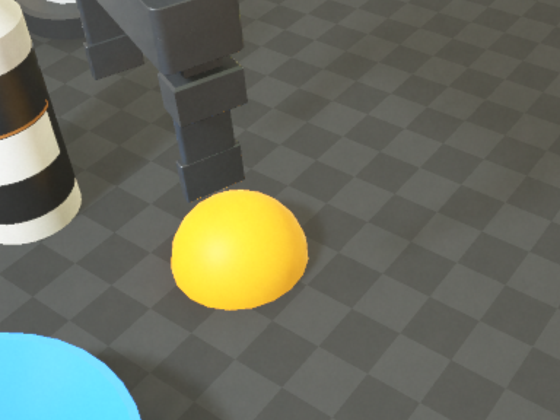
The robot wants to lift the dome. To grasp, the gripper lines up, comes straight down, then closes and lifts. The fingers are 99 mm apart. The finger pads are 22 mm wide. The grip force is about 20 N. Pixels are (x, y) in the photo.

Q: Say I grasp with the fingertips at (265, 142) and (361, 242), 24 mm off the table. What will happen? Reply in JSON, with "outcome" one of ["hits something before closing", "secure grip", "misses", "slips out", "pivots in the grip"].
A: {"outcome": "misses"}
